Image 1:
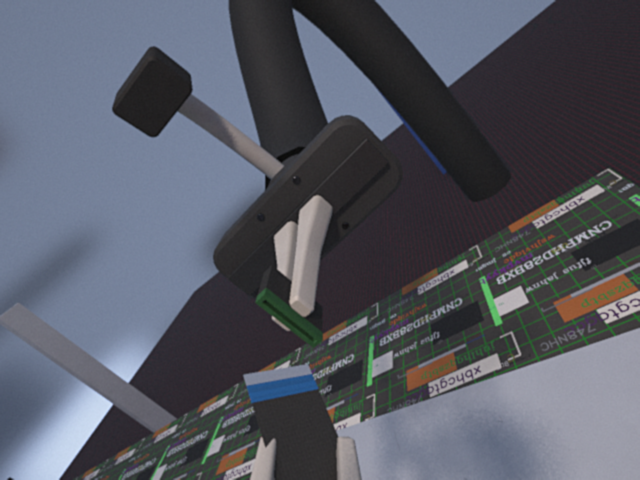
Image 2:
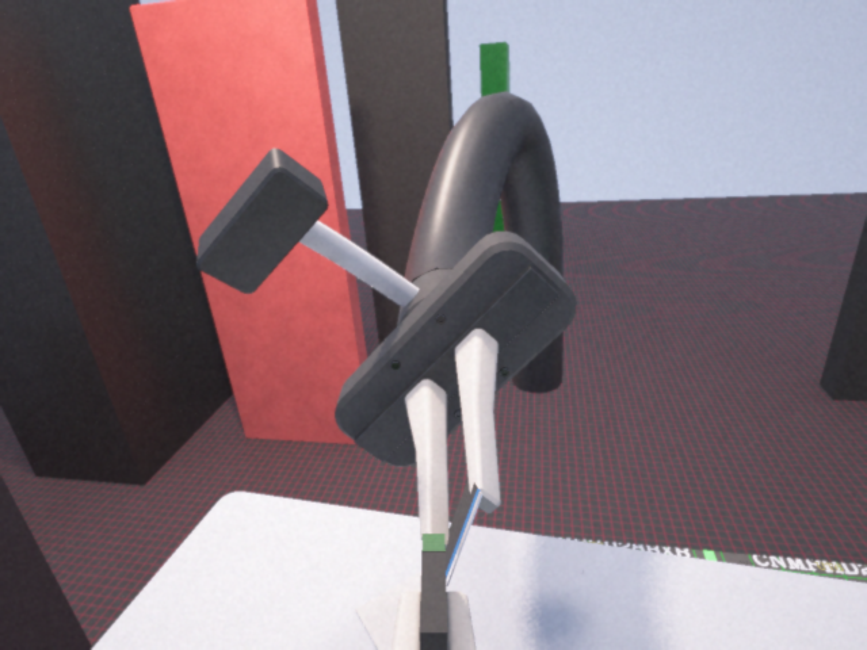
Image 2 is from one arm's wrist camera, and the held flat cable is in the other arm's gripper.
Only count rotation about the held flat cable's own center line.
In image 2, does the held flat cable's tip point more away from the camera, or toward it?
toward
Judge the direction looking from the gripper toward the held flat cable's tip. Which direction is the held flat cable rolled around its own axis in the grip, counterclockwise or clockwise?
clockwise
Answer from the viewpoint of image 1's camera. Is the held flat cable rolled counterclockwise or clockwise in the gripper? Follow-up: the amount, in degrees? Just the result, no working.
25 deg clockwise
